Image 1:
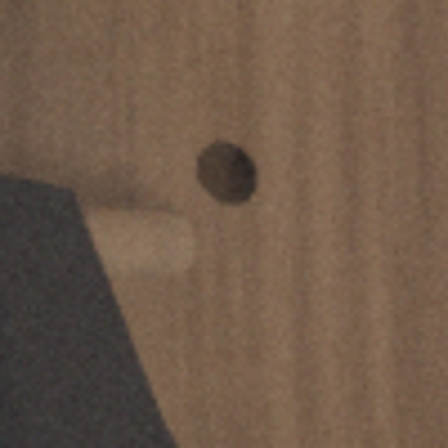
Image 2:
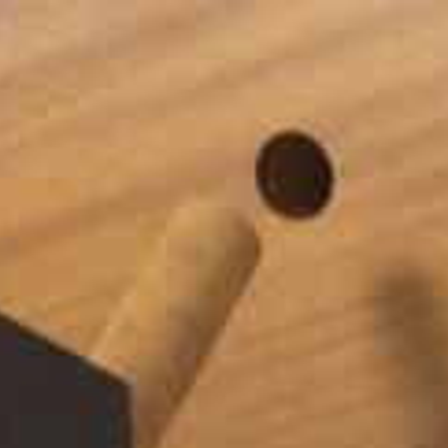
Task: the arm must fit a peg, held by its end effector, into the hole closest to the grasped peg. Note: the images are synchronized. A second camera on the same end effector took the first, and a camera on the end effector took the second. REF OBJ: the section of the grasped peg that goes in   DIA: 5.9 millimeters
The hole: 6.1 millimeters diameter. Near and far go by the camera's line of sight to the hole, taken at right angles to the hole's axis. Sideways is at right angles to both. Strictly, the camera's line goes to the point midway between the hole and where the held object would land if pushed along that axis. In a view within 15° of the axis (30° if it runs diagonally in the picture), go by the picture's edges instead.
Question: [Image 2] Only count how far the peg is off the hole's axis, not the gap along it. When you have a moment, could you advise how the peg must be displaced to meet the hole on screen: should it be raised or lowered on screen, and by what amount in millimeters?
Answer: Raised, 2.4 mm

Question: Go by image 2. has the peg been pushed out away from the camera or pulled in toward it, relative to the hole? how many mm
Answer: pulled in toward the camera, 1.9 mm

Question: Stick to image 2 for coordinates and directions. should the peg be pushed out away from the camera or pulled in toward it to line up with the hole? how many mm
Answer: pushed out away from the camera, 1.9 mm

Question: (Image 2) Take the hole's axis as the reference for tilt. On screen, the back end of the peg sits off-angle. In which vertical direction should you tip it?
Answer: Up

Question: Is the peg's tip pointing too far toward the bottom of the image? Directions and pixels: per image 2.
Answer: No

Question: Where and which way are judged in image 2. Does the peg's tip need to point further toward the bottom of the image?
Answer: Yes

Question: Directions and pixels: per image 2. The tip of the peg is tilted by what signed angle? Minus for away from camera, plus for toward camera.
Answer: +7°

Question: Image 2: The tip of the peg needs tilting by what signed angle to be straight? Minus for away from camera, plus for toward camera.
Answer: -7°

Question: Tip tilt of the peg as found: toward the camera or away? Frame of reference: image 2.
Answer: As found, the tip is tilted 7° toward the camera.
